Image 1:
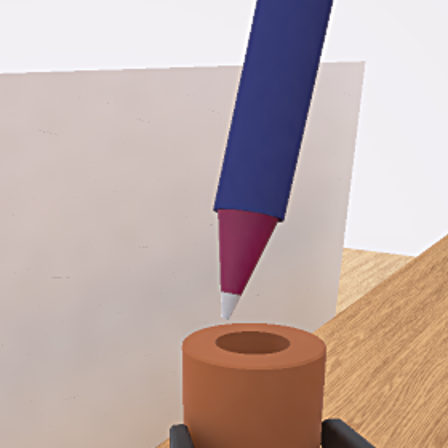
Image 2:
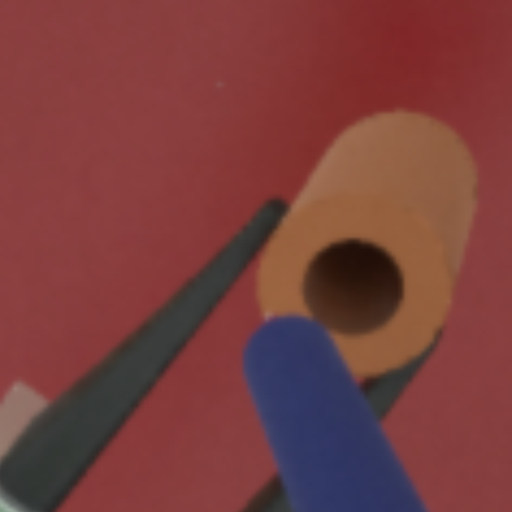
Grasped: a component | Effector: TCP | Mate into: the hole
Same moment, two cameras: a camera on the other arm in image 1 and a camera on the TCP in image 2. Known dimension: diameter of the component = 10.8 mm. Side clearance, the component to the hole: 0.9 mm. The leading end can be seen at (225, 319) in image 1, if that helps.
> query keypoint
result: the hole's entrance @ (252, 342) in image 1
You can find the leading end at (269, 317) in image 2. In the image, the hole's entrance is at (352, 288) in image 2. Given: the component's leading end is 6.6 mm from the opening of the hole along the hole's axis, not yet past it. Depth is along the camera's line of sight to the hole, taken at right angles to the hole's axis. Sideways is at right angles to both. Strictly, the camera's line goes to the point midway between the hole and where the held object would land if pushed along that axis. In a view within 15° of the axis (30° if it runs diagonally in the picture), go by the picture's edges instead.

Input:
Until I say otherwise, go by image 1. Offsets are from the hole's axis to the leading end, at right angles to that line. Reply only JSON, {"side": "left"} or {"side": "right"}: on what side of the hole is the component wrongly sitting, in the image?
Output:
{"side": "left"}
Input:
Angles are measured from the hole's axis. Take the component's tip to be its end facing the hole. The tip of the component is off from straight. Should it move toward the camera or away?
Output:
away
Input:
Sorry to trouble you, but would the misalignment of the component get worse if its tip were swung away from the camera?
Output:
No
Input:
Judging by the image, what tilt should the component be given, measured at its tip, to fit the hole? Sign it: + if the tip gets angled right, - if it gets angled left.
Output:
11°
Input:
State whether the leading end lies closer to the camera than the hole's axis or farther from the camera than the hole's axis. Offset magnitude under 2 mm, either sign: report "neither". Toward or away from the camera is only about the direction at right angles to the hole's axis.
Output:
closer
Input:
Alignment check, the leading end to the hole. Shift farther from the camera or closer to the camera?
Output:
farther
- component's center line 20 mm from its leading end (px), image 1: (253, 190)
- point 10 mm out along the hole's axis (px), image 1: (253, 285)
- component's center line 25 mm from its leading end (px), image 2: (300, 386)
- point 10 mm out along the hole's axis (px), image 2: (341, 312)
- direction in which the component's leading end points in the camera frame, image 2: [0.03, -0.44, 0.90]
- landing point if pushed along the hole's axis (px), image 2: (278, 302)
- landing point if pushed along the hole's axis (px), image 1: (225, 358)
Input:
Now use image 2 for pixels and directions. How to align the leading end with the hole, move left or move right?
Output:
right
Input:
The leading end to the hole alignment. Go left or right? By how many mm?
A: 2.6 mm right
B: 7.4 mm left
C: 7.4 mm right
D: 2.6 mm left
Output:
C
